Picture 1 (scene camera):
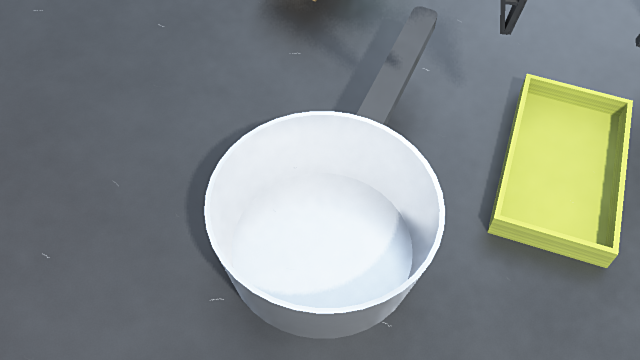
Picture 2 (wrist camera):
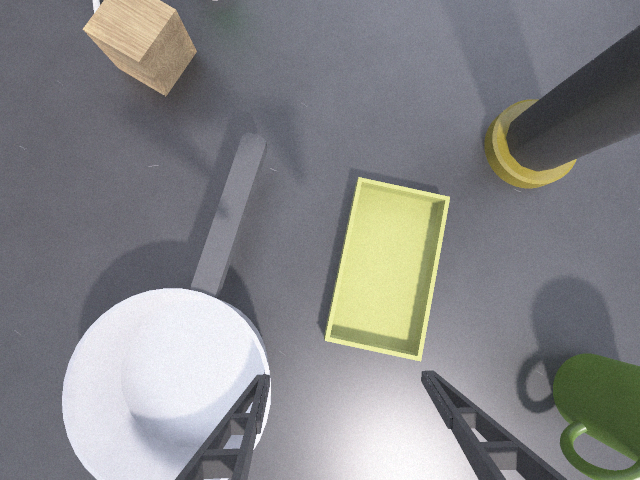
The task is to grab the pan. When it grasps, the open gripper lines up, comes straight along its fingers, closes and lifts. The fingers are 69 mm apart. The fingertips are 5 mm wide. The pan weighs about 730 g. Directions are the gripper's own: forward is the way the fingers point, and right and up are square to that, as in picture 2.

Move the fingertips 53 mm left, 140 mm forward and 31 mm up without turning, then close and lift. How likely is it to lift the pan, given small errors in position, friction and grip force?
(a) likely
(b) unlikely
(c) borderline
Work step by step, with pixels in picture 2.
Open fingertips: (223, 253) and (307, 252)
Their height above the table: 65 mm
Way in: clear.
Between the pads: nothing. They close 4 mm short of it.
Answer: b
